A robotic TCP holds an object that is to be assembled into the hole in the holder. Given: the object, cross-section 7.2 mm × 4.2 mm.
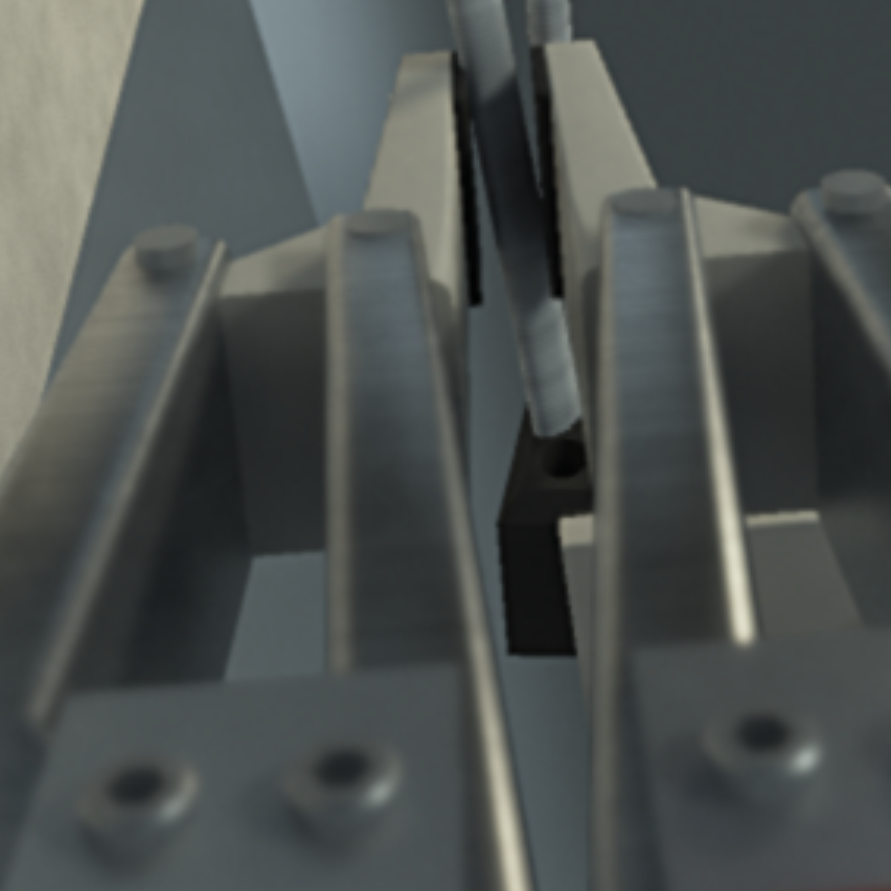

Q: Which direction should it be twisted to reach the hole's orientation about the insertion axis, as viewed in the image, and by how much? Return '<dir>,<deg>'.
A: counterclockwise,21
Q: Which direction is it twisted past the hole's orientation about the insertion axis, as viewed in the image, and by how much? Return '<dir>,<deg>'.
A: clockwise,21
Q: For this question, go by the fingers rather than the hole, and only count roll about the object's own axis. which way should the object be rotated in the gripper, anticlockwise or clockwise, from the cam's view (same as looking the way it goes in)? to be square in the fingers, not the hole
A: anticlockwise
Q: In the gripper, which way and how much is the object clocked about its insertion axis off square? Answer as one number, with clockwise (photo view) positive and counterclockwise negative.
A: 30°
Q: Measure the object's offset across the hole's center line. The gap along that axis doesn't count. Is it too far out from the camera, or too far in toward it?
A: Too far out from the camera, 1.3 mm.
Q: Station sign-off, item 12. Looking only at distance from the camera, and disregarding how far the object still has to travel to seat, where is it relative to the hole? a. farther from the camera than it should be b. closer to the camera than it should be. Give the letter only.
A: a
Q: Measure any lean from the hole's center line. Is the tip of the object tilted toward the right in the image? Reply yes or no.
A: yes
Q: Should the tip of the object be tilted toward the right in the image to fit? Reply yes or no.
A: no
